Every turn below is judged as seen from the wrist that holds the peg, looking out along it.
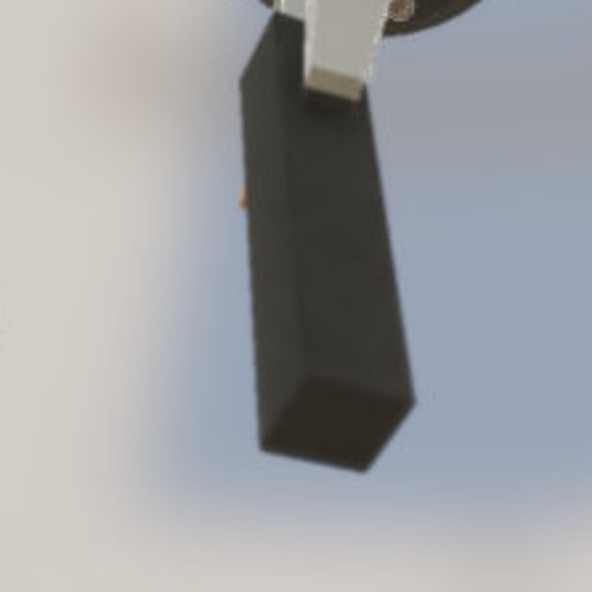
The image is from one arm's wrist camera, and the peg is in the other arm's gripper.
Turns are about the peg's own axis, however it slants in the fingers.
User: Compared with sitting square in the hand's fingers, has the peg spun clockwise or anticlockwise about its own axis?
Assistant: anticlockwise
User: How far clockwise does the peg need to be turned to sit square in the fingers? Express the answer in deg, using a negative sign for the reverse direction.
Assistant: 11
